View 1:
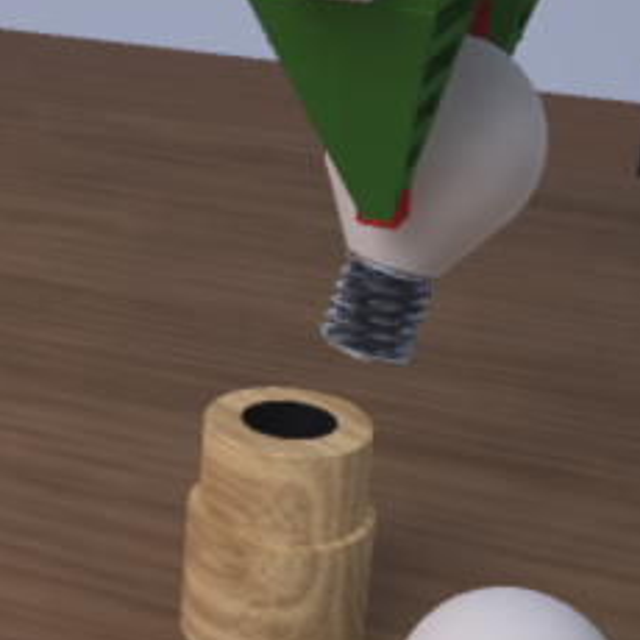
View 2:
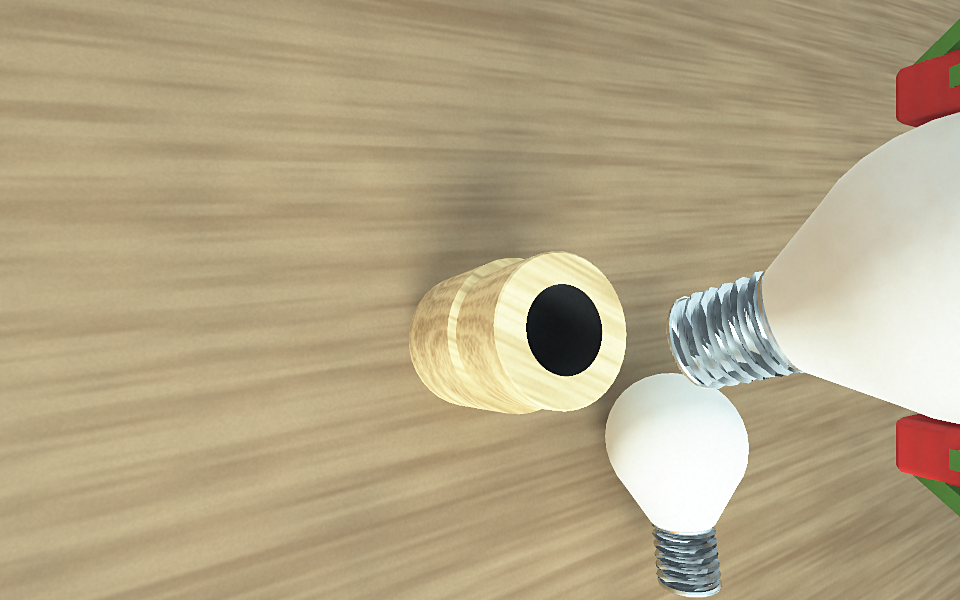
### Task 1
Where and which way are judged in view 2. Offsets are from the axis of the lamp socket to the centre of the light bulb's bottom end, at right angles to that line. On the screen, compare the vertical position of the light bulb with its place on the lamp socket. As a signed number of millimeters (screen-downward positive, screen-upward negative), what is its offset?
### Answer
+4 mm
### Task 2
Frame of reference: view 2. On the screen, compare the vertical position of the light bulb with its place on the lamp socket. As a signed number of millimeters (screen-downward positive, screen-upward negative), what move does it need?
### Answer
-4 mm
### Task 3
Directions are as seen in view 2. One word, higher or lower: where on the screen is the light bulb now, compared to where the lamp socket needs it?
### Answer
lower
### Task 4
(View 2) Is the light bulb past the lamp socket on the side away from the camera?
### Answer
Yes
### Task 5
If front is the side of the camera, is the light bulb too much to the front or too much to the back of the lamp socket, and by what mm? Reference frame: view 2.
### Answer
Too much to the back, 14 mm.
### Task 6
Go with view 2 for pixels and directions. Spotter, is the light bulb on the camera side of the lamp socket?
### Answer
No
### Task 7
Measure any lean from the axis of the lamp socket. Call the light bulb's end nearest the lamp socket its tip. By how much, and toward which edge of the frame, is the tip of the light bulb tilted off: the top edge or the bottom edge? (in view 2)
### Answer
10° toward the bottom edge
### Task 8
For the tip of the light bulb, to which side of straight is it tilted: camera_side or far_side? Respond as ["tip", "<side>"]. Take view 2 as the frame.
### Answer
["tip", "camera_side"]
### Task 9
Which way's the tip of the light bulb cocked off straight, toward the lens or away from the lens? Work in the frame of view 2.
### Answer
Toward
